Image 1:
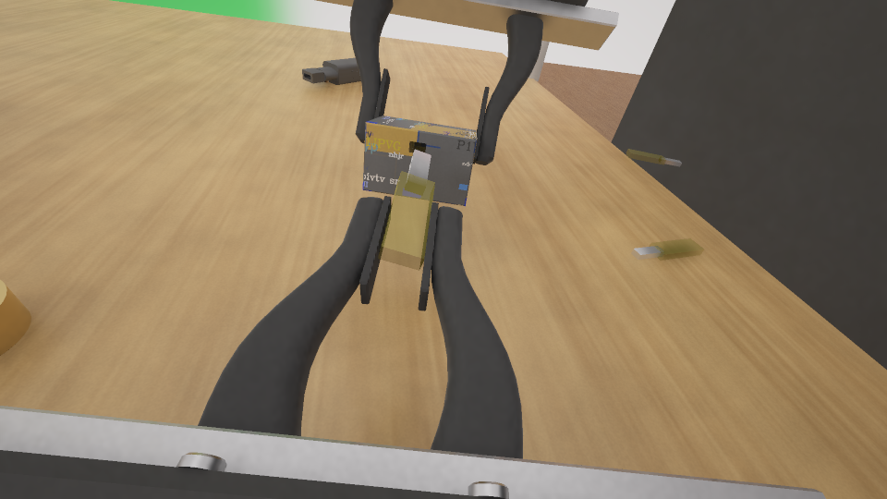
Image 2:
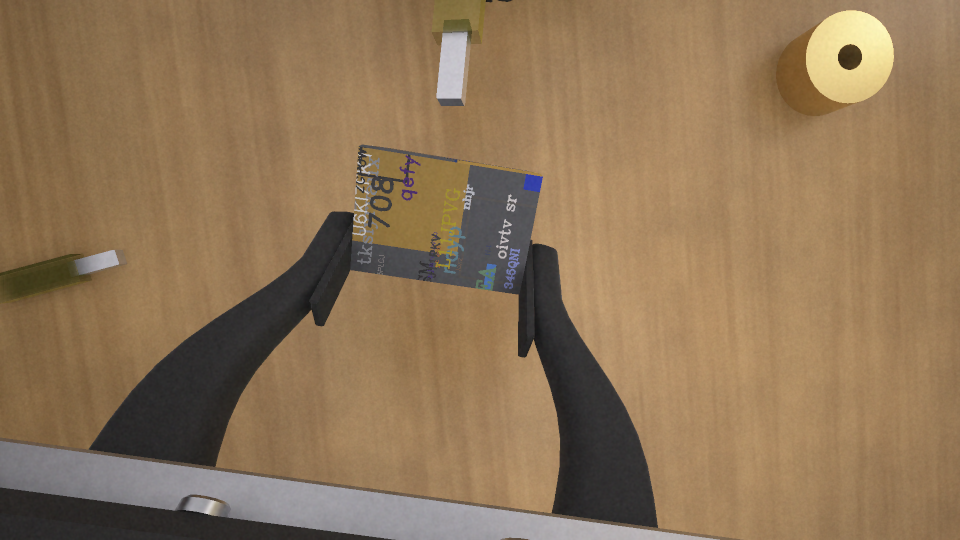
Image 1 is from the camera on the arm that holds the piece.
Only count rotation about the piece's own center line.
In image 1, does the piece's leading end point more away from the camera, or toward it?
away
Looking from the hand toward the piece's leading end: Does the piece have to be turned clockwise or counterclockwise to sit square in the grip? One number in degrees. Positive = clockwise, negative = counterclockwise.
-14
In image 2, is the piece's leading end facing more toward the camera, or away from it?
toward
